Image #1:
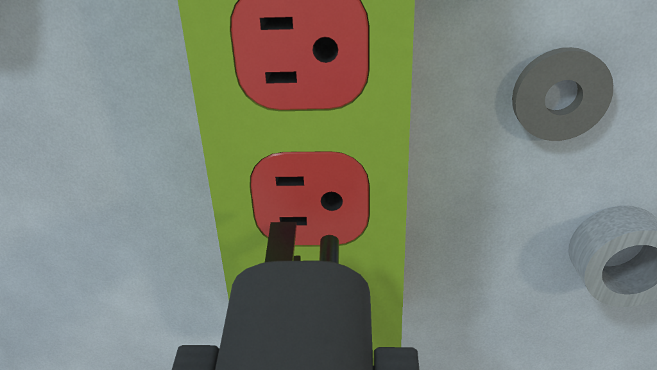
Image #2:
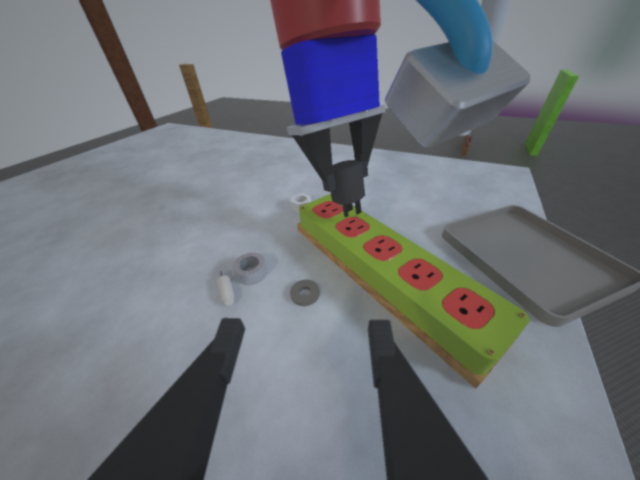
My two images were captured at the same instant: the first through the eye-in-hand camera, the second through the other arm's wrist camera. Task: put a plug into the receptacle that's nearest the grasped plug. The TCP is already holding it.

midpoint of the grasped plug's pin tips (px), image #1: [306, 240]
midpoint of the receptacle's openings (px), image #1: [310, 201]
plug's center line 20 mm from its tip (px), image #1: [301, 306]
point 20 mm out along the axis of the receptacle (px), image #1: [303, 244]
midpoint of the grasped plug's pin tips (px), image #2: [350, 214]
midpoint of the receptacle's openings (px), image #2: [352, 226]
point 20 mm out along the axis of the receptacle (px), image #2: [353, 210]
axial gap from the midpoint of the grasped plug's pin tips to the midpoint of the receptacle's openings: 13.5 mm
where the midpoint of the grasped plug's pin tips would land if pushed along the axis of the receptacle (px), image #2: [350, 224]
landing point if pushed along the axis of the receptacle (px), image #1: [310, 212]
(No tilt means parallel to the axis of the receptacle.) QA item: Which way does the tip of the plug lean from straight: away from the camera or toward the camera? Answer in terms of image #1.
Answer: The tip leans 13° toward the camera.
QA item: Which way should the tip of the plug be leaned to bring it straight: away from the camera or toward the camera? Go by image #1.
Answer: The tip should be leaned 13° away from the camera.
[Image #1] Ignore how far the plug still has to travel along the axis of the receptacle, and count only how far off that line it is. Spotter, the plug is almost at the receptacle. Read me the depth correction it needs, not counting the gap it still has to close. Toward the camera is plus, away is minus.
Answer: +3.3 mm
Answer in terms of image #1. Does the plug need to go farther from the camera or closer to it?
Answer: Closer to the camera, by 3.3 mm.
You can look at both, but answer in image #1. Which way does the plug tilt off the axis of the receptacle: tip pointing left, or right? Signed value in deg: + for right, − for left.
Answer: -3
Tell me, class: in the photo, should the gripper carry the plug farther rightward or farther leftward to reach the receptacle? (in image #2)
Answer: It should carry it farther rightward.
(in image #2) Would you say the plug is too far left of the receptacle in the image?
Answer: Yes
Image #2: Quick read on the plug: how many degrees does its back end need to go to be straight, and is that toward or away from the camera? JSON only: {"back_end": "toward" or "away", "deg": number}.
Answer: {"back_end": "toward", "deg": 9}
